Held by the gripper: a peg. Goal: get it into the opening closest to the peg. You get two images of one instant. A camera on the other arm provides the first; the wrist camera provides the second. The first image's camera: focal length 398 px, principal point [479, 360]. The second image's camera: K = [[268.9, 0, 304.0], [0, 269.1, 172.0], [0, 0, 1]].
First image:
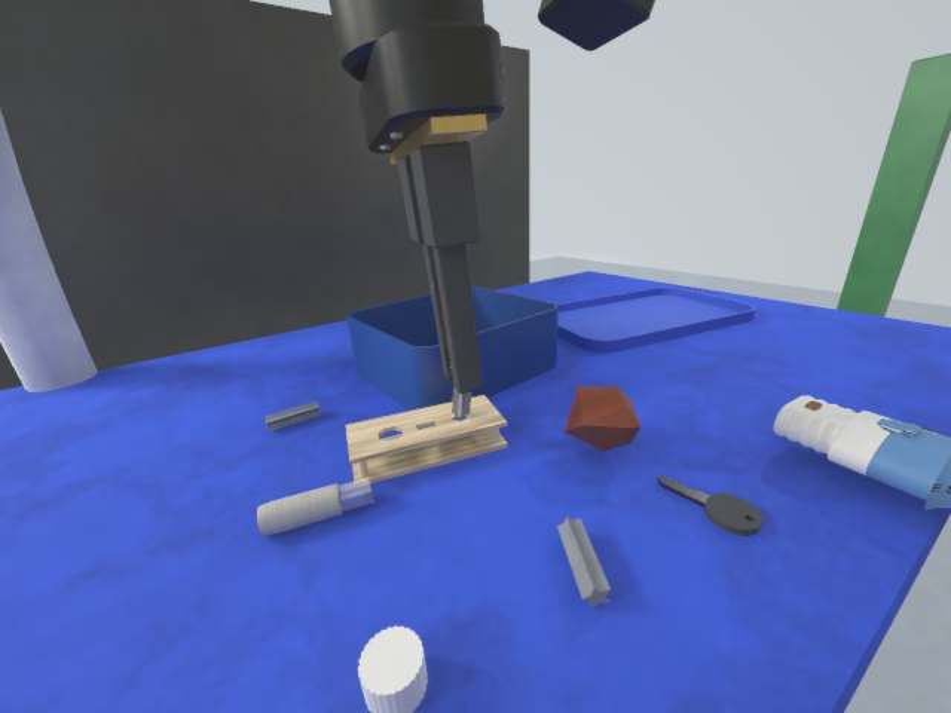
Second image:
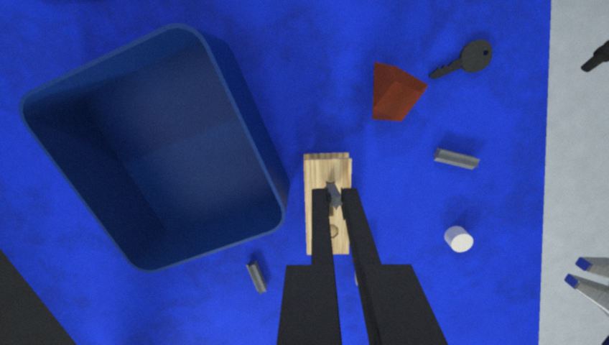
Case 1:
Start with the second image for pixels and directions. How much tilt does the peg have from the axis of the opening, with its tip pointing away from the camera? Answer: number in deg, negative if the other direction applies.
6

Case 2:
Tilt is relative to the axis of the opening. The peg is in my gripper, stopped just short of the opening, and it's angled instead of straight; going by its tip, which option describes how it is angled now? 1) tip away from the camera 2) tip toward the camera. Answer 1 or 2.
1

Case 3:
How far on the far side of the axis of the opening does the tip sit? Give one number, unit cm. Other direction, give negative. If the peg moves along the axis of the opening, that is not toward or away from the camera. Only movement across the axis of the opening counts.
-0.06

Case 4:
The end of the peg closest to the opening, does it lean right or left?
It leans left.
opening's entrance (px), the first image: [460, 417]
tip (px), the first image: [460, 412]
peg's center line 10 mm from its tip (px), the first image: [461, 397]
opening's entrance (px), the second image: [330, 186]
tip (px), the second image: [330, 187]
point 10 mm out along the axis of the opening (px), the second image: [331, 192]
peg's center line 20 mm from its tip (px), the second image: [333, 195]
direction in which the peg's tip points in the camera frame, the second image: [-0.03, -0.23, 0.97]
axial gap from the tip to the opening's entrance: 0.32 cm
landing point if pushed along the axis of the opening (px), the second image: [329, 186]
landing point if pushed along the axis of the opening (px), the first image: [461, 416]

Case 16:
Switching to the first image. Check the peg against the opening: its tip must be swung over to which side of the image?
Right

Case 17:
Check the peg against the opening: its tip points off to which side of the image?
Left
